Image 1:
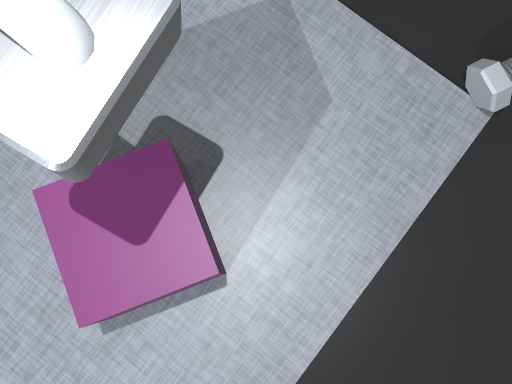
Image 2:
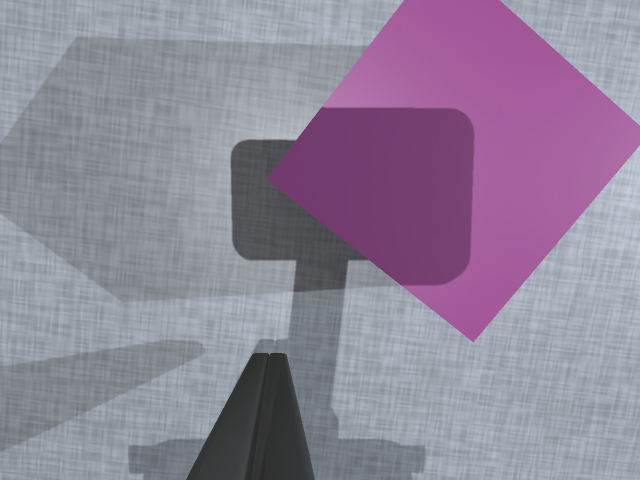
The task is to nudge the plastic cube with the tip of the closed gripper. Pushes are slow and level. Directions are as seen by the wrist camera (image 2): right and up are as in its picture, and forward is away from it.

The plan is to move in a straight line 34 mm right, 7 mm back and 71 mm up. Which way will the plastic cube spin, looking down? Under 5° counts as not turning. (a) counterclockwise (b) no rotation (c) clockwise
c

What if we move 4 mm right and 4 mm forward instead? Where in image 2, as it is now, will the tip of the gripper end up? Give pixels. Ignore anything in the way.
(282, 354)

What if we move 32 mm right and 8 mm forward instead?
(360, 351)
